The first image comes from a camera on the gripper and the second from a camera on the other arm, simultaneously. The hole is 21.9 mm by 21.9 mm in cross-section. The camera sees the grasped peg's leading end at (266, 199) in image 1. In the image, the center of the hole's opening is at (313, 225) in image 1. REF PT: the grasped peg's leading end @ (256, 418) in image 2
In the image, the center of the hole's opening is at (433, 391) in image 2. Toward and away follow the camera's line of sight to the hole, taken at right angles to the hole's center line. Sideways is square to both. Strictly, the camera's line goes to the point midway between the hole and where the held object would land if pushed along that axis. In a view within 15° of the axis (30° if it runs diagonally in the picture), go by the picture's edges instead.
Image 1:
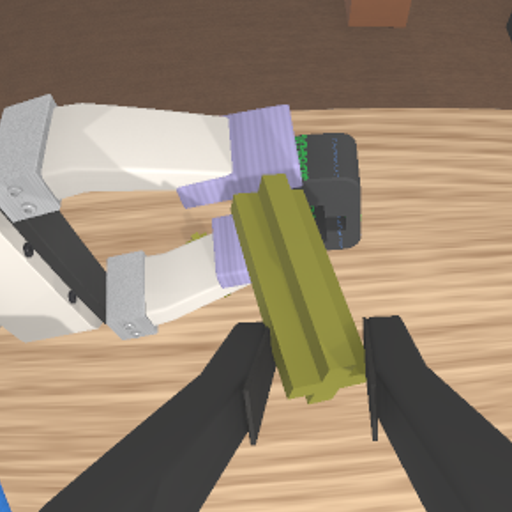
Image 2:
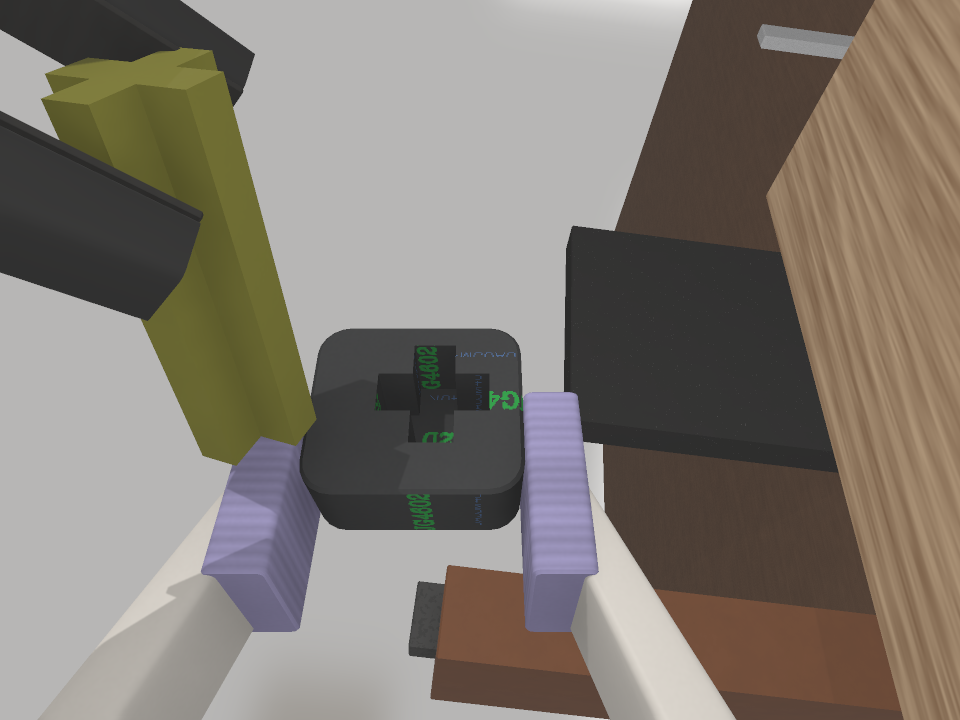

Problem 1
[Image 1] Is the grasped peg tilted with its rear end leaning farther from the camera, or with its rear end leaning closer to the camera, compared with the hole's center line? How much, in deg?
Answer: Closer, 3 degrees
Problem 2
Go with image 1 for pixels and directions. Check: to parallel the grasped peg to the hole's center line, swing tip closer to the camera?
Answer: Yes
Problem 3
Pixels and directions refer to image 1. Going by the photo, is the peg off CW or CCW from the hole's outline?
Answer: It's off 20° CW.
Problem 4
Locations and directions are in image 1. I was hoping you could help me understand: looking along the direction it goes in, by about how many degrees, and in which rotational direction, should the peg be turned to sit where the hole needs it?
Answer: 20° counterclockwise
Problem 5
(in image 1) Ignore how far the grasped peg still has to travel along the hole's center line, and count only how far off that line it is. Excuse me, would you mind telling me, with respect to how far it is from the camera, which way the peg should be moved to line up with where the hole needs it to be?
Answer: Farther from the camera
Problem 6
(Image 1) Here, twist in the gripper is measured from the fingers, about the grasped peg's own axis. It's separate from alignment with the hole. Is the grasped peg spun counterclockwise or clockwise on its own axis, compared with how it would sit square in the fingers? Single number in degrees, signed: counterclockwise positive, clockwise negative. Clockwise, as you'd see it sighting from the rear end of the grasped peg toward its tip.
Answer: -20
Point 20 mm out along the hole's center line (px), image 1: (315, 279)
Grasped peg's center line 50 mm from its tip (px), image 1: (321, 360)
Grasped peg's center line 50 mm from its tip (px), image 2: (153, 129)
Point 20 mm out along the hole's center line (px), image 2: (425, 329)
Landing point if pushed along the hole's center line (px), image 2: (270, 443)
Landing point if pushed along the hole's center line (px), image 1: (267, 172)
